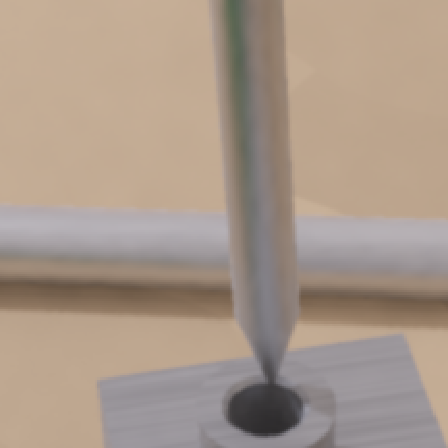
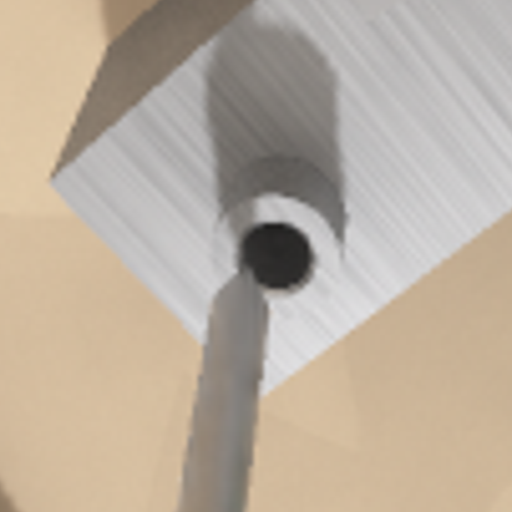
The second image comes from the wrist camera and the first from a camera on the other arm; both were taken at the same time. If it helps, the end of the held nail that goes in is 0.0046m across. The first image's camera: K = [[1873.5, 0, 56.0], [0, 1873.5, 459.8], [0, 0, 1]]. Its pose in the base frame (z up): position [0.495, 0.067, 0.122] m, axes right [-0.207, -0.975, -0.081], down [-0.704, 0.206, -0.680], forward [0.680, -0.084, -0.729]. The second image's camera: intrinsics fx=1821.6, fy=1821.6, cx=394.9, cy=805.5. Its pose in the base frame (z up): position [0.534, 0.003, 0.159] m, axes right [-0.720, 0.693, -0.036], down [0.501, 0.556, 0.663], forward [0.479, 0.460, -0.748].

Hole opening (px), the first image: (265, 405)
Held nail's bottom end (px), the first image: (271, 381)
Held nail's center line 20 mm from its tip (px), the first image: (257, 169)
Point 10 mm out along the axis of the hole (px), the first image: (265, 305)
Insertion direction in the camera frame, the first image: [0.08, 0.68, 0.73]
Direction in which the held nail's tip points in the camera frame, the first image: [0.13, 0.68, 0.72]
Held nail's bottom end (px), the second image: (246, 267)
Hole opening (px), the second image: (275, 258)
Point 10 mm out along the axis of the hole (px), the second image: (264, 317)
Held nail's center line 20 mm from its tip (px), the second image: (227, 402)
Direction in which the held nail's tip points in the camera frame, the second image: [0.01, -0.70, 0.72]
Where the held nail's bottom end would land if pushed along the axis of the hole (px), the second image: (246, 266)
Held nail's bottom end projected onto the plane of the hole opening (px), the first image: (271, 382)
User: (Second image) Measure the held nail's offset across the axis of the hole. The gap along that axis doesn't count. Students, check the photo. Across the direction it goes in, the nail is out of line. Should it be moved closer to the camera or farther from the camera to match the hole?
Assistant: Closer
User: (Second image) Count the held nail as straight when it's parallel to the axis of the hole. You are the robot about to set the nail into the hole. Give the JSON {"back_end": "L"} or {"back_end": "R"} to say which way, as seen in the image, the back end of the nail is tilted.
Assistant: {"back_end": "R"}
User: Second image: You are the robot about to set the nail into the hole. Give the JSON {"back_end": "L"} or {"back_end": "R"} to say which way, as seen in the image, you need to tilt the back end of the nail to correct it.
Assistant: {"back_end": "L"}
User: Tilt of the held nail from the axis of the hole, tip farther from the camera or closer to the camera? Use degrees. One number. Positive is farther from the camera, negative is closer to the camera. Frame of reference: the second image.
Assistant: -2
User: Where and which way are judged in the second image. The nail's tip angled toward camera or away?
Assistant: toward
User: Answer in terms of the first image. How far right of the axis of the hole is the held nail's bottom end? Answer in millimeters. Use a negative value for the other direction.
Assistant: 0
